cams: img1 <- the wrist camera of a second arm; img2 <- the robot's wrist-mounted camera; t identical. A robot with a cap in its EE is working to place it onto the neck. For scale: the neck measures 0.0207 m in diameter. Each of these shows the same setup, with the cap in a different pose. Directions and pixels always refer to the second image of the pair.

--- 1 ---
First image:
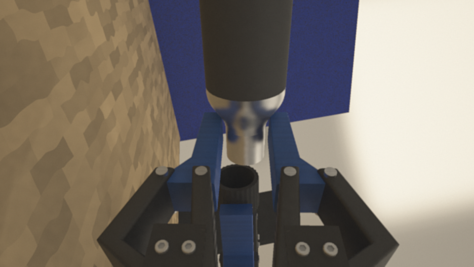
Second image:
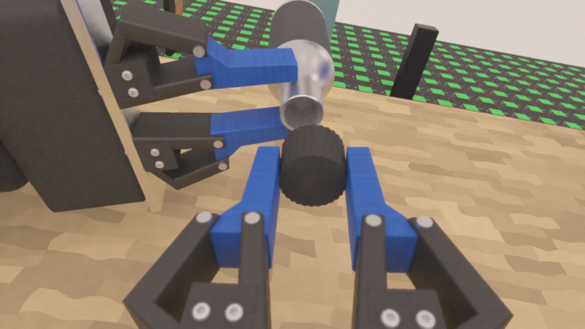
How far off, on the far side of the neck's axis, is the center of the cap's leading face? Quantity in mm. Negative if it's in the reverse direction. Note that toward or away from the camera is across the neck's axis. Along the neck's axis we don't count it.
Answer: 5.6
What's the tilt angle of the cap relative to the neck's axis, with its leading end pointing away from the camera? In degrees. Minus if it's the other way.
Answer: 2
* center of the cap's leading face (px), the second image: (312, 150)
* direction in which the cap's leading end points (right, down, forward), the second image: [0.06, -0.63, 0.77]

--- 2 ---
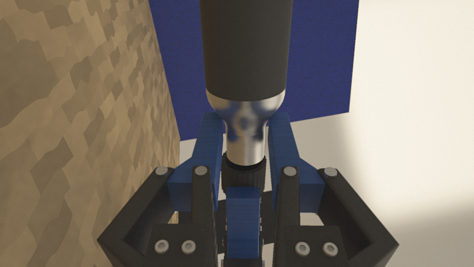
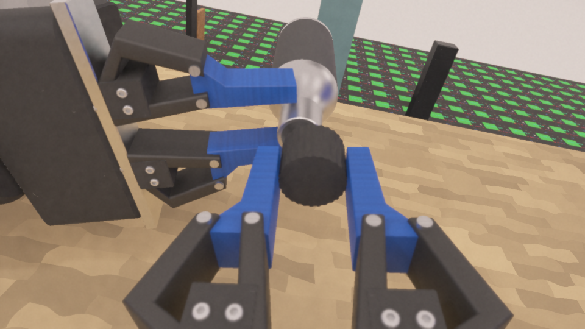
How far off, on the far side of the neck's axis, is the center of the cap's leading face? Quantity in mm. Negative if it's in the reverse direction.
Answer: 0.9
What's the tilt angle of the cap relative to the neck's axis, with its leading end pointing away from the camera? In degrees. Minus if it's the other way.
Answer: -1
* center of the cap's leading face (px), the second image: (313, 150)
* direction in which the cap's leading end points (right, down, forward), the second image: [0.06, -0.65, 0.76]

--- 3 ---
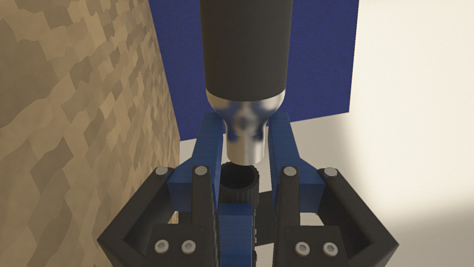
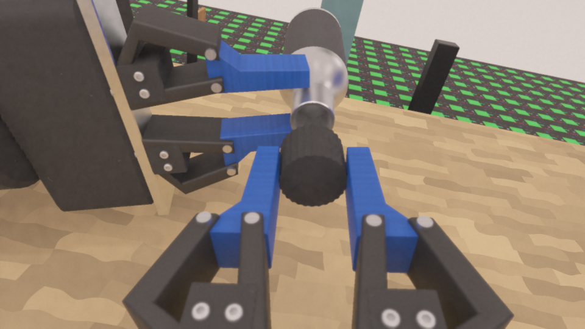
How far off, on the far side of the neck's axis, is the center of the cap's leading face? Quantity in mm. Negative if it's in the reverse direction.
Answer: 5.2
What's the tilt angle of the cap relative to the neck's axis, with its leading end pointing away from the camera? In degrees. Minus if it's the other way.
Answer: 0
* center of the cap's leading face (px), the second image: (311, 150)
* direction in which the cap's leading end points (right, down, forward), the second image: [0.01, -0.63, 0.77]

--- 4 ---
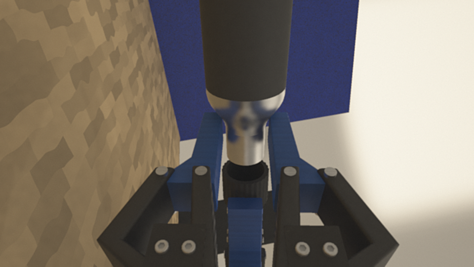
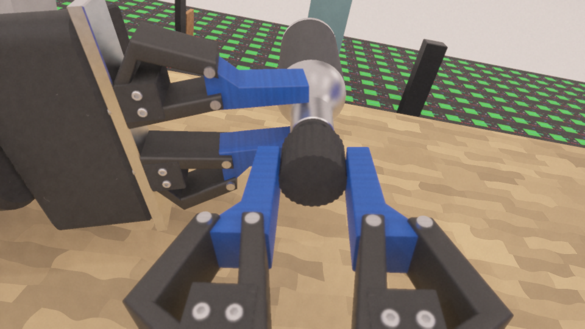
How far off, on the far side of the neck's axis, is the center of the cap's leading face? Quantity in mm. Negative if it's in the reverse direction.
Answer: 0.0
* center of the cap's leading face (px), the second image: (312, 150)
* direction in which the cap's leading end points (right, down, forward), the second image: [0.06, -0.63, 0.77]
